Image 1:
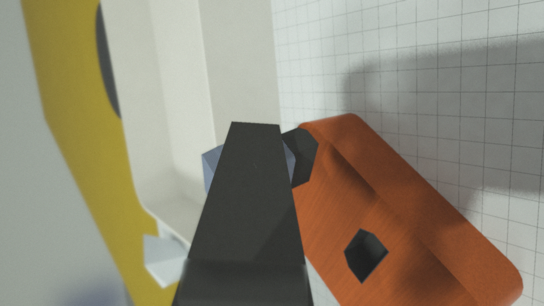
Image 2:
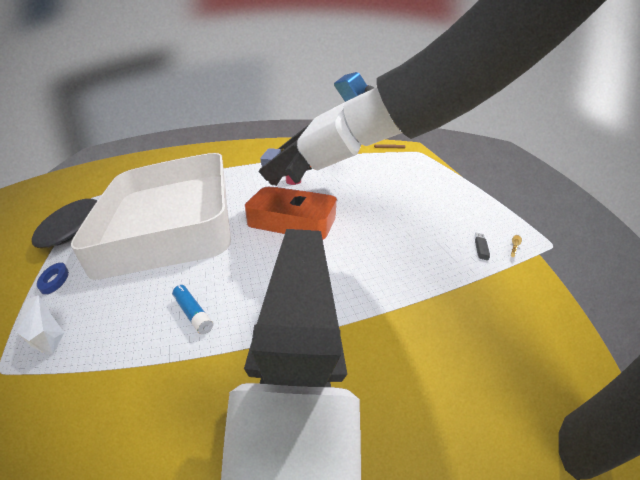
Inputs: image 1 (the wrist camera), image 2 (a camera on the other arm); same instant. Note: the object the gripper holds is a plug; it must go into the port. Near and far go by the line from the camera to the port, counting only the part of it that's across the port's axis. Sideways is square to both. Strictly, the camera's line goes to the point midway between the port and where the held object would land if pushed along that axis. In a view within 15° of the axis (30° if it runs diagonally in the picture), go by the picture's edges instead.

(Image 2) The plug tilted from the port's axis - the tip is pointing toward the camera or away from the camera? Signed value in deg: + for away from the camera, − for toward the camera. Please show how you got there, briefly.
If it were straight, the plug would be seen about 66° from end-on
It's seen about 55° from end-on
Its back end leans 66 - 55 = 11° toward the camera, so its tip points away from the camera
=> 11
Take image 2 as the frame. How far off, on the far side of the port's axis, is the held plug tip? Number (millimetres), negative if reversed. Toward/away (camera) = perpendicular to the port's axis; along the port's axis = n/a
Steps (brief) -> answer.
Image 2: tip at [275, 180], port at [297, 200]
Image 1: tip at [305, 151], port at [362, 254]
Let g be the gap along the axis, d the offset away from image 2's camera, and s the offset to the right in image 2
s ≈ -24.5 mm
In image 2 it looks 25.8 mm out along the axis: 0.88 g + 0.47 d + 0.02 s = 25.8
In image 1 it looks 0.3 mm out along the axis: 0.76 g - 0.5 d - 0.41 s = 0.3
Solving: g = 10.7 mm, d = 35.8 mm
=> 35.8
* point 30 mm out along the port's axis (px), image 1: [302, 285]
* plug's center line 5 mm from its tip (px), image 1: [293, 156]
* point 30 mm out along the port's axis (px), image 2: [297, 176]
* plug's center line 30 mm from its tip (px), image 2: [271, 159]
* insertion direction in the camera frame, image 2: [-0.02, 0.79, 0.62]
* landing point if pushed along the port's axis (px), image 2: [276, 188]
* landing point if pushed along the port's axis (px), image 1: [326, 146]
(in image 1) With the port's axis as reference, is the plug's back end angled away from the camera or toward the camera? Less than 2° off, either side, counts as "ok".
away
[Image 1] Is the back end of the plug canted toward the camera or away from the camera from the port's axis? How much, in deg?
away, 13°
